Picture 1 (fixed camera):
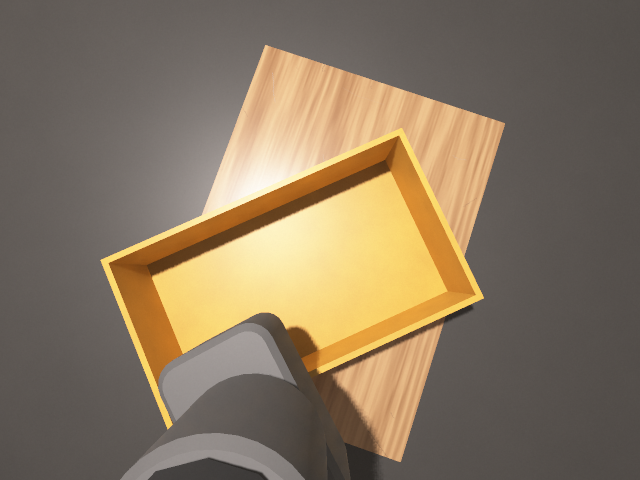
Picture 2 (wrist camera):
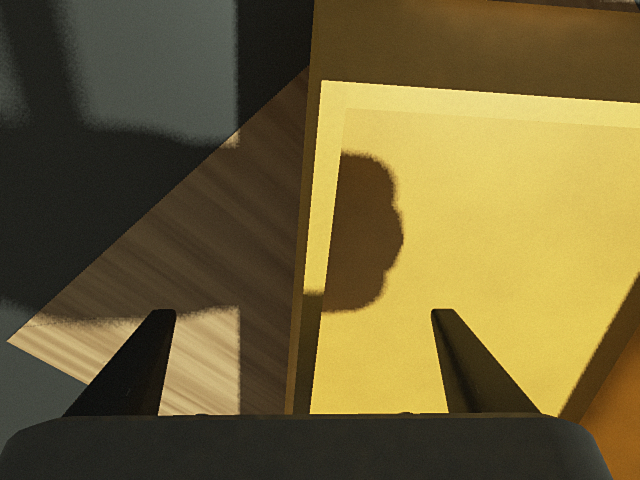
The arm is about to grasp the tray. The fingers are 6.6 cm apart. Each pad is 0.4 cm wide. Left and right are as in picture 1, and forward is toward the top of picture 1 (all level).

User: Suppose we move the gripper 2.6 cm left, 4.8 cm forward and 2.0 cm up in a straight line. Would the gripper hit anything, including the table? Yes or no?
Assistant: Yes
